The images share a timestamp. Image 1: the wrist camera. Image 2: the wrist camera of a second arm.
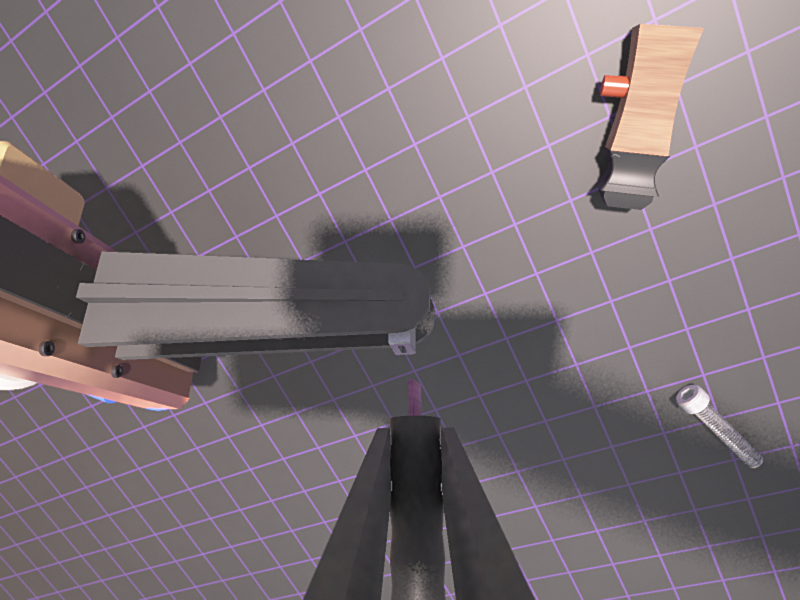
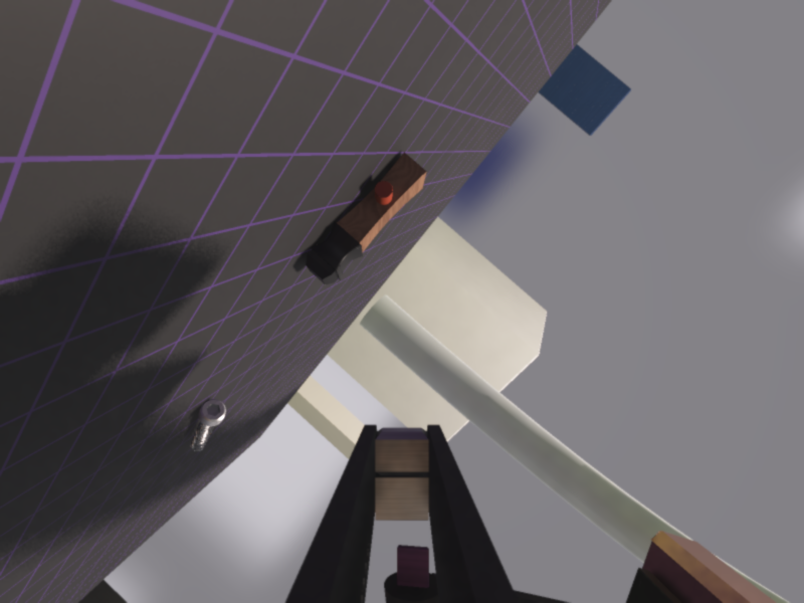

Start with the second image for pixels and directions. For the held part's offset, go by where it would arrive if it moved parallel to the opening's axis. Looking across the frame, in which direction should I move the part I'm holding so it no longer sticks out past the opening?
To the left.
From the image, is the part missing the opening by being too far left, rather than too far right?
No
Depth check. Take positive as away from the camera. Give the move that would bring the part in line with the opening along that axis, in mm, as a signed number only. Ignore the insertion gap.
-4
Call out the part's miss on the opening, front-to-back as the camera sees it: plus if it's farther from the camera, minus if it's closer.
+4 mm
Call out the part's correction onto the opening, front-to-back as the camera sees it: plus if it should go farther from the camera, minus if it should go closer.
-4 mm
